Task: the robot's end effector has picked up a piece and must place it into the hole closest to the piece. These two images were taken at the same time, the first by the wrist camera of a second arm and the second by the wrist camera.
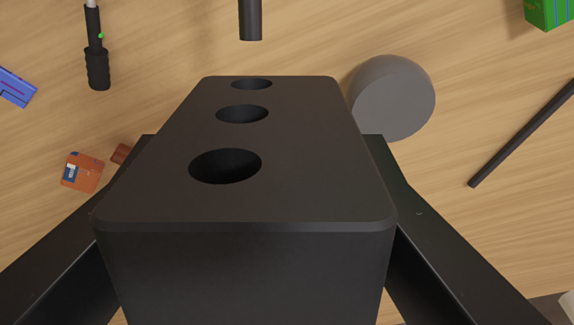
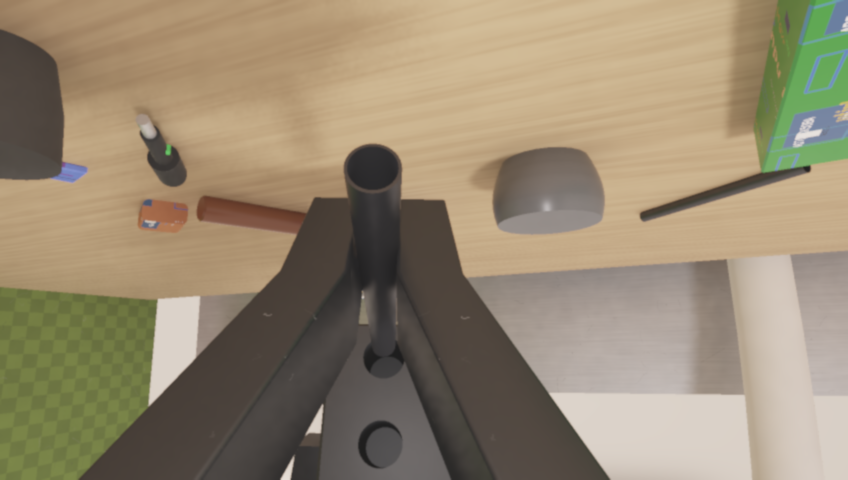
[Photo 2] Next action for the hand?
It's lined up and straight, so push it straight in.
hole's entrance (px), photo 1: [251, 83]
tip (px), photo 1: [250, 39]
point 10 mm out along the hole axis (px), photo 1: [249, 47]
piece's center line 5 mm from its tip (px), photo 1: [250, 19]
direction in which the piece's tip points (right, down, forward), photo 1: [-0.03, 0.87, 0.49]
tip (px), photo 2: [383, 345]
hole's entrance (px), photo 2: [384, 357]
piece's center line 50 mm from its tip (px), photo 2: [379, 282]
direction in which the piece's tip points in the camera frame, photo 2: [-0.06, 0.41, 0.91]
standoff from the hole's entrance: 12.0 mm
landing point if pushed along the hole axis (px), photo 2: [385, 354]
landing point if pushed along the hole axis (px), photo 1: [253, 82]

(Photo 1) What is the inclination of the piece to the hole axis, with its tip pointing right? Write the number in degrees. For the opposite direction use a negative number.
-2
